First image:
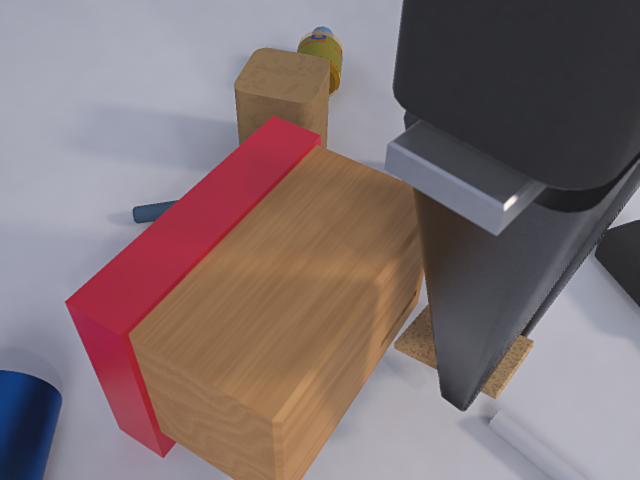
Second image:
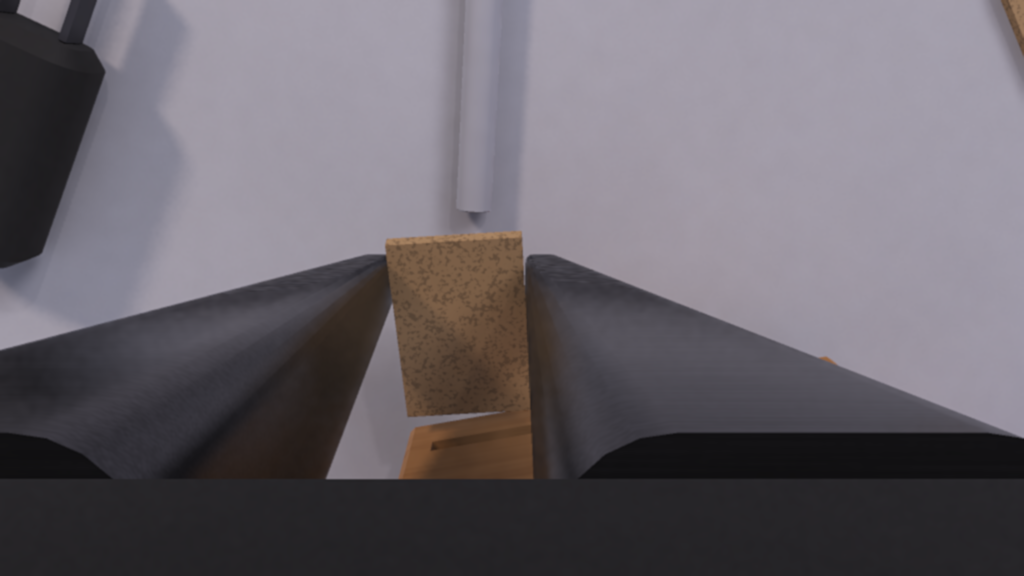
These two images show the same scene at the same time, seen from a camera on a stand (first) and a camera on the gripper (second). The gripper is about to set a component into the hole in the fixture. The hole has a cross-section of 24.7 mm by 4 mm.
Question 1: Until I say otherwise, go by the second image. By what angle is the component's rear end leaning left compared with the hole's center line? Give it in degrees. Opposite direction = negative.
-6
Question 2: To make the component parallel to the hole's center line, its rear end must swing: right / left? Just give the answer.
left
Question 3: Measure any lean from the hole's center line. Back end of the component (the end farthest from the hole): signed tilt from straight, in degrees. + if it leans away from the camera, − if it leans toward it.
-14°
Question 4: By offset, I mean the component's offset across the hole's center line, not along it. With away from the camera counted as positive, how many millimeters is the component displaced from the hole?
5 mm
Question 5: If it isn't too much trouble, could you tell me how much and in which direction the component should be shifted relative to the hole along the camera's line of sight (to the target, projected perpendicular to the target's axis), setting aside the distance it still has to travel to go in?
5 mm toward the camera
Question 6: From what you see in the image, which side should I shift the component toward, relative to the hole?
The right
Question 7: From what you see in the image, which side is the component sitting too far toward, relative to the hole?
The left
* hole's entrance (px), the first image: [399, 318]
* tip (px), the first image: [414, 322]
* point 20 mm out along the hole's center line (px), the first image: [456, 347]
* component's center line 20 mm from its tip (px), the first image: [468, 347]
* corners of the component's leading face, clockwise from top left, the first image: [433, 297], [433, 302], [394, 348], [393, 343]
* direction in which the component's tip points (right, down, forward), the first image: [-0.77, -0.32, 0.56]
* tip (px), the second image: [469, 410]
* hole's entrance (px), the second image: [496, 435]
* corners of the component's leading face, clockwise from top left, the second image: [408, 409], [530, 402], [531, 410], [407, 417]
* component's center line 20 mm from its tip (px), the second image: [461, 318]
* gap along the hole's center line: 4 mm
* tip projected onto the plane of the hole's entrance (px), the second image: [473, 428]
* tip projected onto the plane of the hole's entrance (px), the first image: [403, 317]
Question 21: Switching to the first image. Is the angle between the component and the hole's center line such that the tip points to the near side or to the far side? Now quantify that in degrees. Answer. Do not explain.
15° to the far side
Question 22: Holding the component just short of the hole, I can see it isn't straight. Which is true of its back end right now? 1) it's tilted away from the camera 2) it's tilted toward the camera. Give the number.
2
